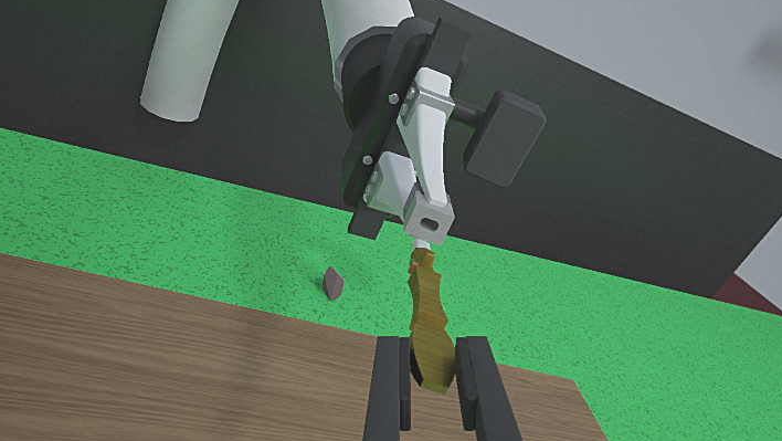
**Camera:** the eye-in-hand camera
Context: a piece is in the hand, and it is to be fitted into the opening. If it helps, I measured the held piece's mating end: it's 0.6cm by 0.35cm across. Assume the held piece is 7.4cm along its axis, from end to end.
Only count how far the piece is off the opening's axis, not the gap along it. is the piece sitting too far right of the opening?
no
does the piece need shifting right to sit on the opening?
yes
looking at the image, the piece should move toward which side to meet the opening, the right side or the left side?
the right side
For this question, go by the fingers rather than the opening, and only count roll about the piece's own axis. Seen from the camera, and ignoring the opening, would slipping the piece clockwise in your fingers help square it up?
No
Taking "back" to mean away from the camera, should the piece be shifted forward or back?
forward
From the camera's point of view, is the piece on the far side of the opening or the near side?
The far side
